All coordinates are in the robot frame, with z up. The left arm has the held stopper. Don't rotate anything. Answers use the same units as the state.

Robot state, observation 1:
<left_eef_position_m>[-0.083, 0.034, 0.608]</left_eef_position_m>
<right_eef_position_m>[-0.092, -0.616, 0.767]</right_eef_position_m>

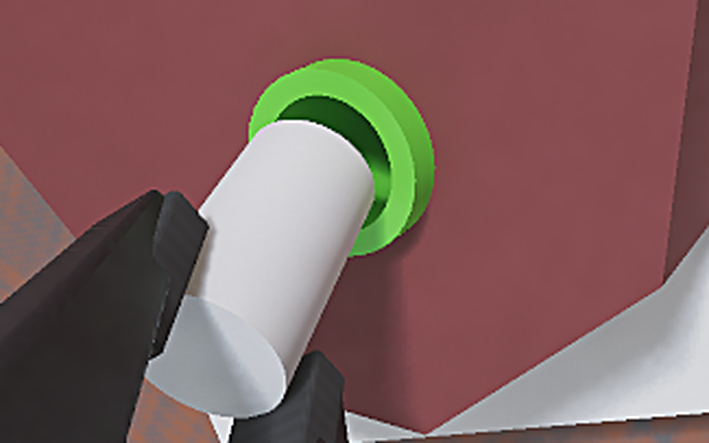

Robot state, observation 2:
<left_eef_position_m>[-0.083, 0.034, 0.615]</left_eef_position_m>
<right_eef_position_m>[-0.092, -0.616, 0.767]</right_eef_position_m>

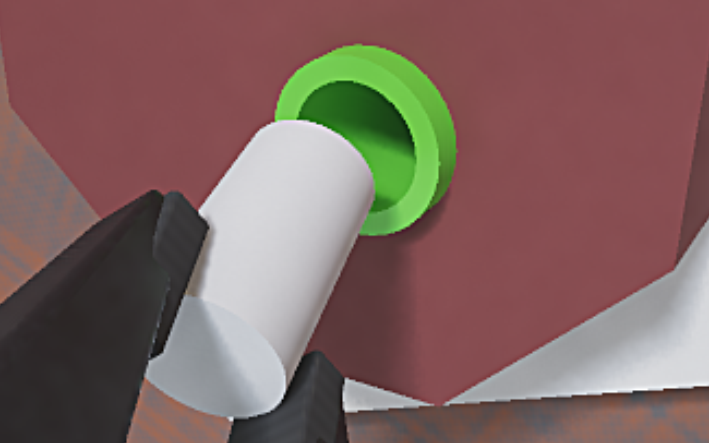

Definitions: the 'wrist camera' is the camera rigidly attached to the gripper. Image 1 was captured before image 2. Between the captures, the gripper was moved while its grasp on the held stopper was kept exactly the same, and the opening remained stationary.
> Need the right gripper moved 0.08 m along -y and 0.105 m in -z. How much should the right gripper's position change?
[0.000, -0.080, -0.105]
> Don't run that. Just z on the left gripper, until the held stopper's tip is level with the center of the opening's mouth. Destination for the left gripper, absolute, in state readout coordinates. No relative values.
[-0.083, 0.034, 0.604]
